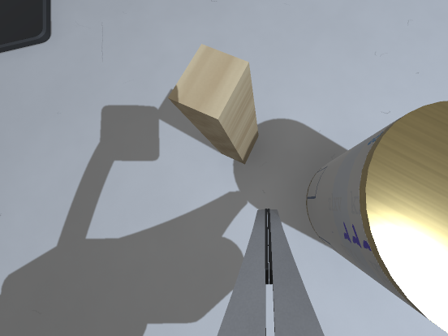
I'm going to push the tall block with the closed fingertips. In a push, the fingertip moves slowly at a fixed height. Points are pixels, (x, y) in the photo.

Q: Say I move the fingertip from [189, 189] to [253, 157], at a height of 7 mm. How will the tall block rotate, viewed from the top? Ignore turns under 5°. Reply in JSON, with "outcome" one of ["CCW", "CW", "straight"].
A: {"outcome": "CCW"}
